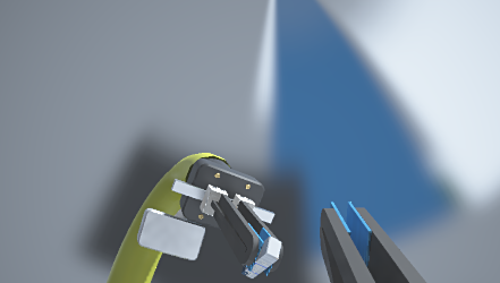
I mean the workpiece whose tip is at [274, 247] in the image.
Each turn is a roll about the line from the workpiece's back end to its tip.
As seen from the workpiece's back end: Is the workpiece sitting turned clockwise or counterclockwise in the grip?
counterclockwise

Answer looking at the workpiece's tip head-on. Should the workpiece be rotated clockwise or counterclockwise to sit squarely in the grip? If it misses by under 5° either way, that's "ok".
counterclockwise
